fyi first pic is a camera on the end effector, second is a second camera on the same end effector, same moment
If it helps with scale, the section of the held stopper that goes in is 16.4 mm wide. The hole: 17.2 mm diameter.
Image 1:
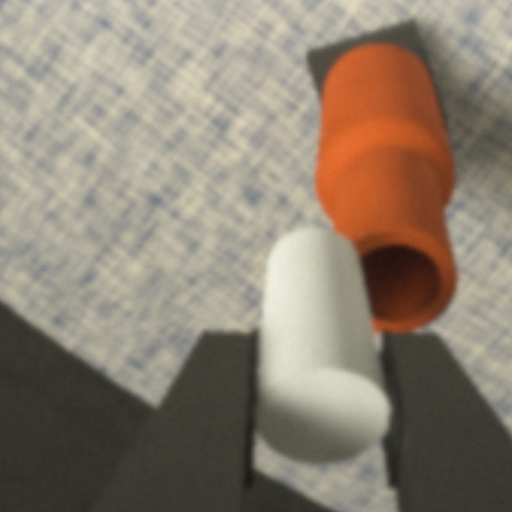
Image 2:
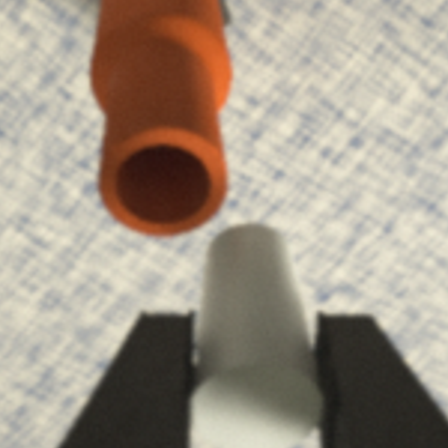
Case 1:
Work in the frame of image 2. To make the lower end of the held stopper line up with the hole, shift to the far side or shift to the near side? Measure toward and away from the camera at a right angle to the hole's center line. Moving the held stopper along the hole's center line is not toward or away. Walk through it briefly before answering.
Image 2: tip at [248, 259], hole at [163, 185]
Image 1: tip at [313, 265], hole at [394, 284]
Let g be the gap along the axis, d the offset away from image 2's camera, and s the offset to the right in image 2
s ≈ 13.4 mm
In image 2 it looks 13.7 mm out along the axis: 0.5 g + 0.86 d - 0.07 s = 13.7
In image 1 it looks -4.3 mm out along the axis: 0.49 g - 0.87 d - 0.02 s = -4.3
Solving: g = 10.8 mm, d = 10.7 mm
=> Near side
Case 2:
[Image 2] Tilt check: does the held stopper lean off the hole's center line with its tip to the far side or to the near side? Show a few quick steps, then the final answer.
If it were straight, the held stopper would be seen about 35° from end-on
It's seen about 32° from end-on
Its rear end leans 35 - 32 = 3° to the near side, so its tip points to the far side
=> Far side
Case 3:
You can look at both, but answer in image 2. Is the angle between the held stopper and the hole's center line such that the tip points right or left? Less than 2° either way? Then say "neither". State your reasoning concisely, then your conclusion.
Tip at [248, 259]
30 mm back along its center line: [254, 363]
If it were straight, that would be at [269, 370]
The difference has a component of 14.0 px left
At about 7.06 px/mm, that's 14.0 / 7.06 = 2.0 mm
Its rear end leans asin(2.0 / 30) = 4° that way, so its tip points right
=> Right
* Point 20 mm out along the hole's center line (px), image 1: [398, 341]
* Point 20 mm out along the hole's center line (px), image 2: [164, 246]
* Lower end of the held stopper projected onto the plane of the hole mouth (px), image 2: [243, 227]
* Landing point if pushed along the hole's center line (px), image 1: [316, 238]
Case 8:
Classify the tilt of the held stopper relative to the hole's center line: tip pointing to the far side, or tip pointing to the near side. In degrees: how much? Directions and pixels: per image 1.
Near side, 3°
